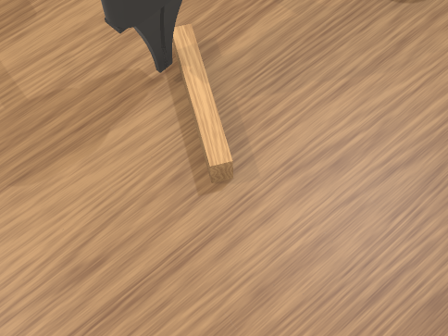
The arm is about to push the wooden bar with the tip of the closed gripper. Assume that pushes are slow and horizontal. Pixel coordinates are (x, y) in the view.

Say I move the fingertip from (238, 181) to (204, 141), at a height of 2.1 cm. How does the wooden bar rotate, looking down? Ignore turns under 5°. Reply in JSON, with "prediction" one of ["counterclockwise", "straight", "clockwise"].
{"prediction": "clockwise"}
